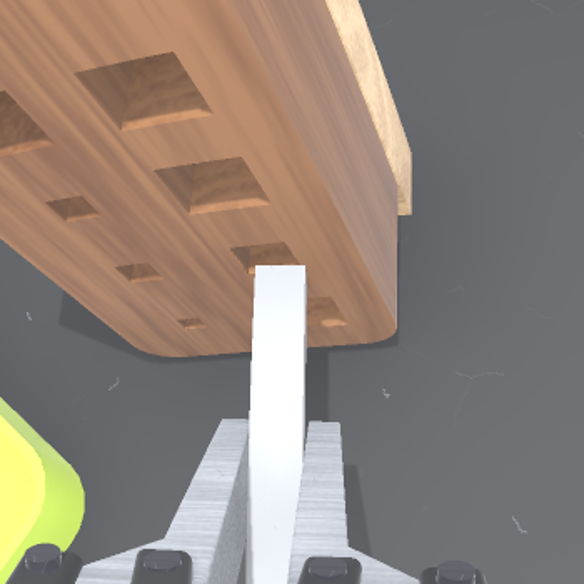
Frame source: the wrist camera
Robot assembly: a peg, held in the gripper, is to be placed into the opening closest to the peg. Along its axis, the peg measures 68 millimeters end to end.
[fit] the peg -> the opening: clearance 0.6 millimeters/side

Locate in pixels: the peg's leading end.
(281, 277)

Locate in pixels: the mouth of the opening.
(265, 258)

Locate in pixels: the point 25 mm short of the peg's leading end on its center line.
(278, 406)

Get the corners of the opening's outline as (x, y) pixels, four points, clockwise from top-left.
(228, 248), (284, 242), (301, 268), (248, 273)

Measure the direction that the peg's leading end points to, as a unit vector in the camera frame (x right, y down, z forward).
[-0.01, -0.96, 0.29]

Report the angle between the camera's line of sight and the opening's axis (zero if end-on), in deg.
63

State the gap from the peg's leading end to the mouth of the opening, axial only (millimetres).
0

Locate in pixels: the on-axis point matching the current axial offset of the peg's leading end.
(265, 260)

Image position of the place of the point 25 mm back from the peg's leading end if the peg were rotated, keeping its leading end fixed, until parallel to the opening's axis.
(274, 408)

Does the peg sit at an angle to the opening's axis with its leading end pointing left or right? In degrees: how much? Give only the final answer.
2 degrees left

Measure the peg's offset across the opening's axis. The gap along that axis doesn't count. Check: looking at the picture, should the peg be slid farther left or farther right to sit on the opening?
Farther left

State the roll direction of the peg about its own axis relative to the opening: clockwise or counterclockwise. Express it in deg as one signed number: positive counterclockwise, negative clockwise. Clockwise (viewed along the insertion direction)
-14

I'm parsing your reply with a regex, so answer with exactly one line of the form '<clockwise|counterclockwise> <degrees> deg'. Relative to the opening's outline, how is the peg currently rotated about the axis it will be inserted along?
clockwise 14 deg

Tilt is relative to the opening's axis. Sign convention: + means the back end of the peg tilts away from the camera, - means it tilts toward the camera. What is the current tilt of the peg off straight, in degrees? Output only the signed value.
-3

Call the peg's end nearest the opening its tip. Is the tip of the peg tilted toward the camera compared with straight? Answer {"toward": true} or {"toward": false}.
{"toward": false}

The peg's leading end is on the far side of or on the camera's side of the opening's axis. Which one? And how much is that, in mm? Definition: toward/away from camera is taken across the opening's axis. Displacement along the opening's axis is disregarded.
6 mm to the far side

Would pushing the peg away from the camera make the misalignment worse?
Yes
